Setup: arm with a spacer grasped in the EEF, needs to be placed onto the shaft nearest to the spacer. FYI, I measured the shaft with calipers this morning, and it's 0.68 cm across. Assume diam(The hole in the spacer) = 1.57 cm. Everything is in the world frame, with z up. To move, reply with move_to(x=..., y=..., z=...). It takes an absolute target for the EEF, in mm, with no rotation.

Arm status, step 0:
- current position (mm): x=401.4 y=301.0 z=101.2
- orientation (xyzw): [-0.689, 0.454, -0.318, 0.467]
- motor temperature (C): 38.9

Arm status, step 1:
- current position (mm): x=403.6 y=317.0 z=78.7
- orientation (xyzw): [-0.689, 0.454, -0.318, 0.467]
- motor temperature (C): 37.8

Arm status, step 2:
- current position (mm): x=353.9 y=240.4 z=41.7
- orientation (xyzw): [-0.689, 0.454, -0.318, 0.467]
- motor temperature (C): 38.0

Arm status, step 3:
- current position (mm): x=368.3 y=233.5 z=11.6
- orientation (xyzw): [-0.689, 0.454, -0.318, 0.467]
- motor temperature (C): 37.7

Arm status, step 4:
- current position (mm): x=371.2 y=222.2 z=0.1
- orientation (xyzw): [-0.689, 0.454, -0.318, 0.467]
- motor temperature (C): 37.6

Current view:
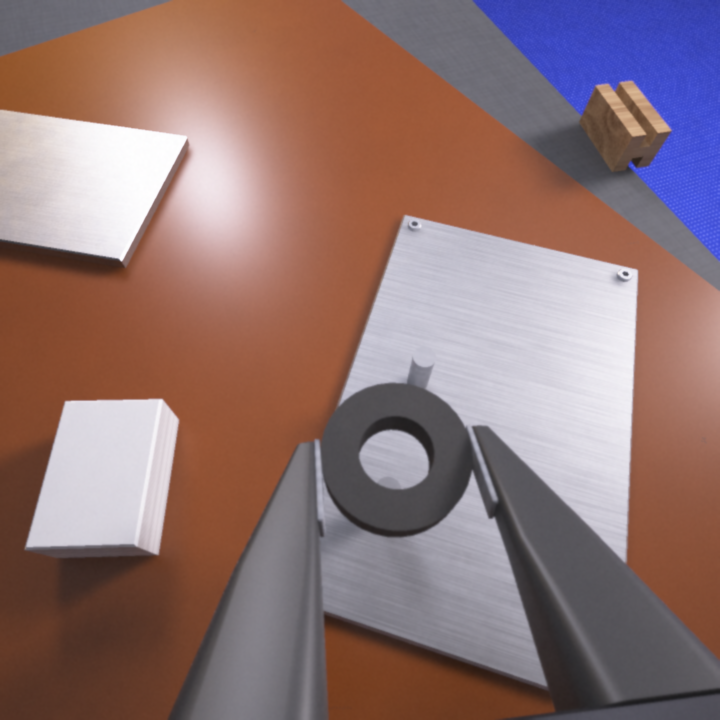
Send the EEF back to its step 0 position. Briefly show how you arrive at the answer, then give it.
Now at x=371.2 y=222.2 z=0.1
Move by x=30.2 y=78.8 z=101.1
x: 371.2 + 30.2 = 401.4
y: 222.2 + 78.8 = 301.0
z: 0.1 + 101.1 = 101.2
Answer: move_to(x=401.4, y=301.0, z=101.2)
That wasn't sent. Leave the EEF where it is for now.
move_to(x=371.2, y=222.2, z=0.1)
